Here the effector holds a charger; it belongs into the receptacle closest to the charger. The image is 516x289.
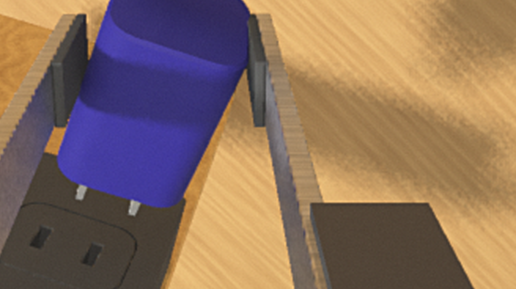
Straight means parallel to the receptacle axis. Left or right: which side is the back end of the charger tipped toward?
Right
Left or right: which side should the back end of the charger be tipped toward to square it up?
Left
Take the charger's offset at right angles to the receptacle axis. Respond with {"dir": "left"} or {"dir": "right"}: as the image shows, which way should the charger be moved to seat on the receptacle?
{"dir": "left"}
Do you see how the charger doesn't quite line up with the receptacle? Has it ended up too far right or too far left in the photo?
It's ended up too far right.
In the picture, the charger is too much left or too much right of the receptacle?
Too much right
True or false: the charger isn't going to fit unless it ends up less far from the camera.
True
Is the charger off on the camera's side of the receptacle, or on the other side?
the other side
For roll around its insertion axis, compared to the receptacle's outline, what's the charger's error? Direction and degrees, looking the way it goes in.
Counterclockwise 10.6°
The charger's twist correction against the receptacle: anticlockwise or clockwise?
The twist correction is clockwise.
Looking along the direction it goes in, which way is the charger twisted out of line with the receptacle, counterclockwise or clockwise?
It's twisted 10.6° counterclockwise out of line.
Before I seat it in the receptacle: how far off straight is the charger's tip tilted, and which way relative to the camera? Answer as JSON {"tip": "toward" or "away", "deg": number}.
{"tip": "away", "deg": 13.4}
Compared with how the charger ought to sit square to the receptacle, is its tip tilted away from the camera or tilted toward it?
Away from the camera
